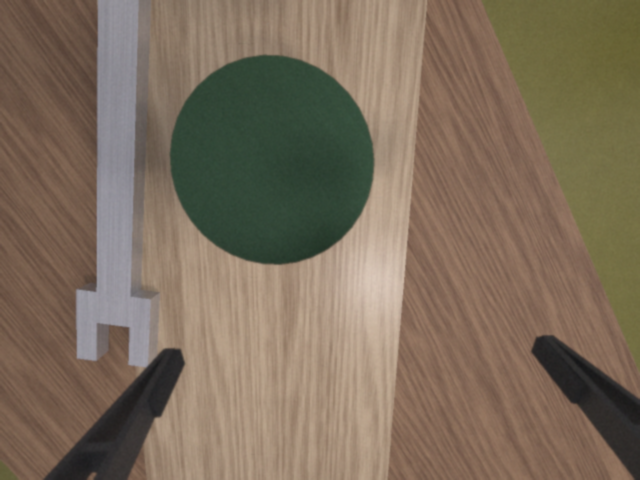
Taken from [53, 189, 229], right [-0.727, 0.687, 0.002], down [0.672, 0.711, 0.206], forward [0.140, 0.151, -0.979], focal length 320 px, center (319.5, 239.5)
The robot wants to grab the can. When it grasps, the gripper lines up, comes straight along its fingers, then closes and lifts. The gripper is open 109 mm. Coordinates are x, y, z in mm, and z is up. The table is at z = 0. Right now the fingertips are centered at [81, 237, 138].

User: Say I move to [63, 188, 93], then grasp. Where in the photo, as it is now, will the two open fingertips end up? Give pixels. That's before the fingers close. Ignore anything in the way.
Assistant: [169, 192] and [428, 182]

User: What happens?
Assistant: It's held firmly, and lifts cleanly.

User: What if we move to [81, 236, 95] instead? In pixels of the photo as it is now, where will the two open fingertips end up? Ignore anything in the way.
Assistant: [222, 300] and [468, 291]

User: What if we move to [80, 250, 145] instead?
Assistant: [209, 394] and [578, 381]

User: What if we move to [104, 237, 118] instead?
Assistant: [165, 363] and [450, 353]

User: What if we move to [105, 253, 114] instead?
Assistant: [199, 384] and [469, 375]
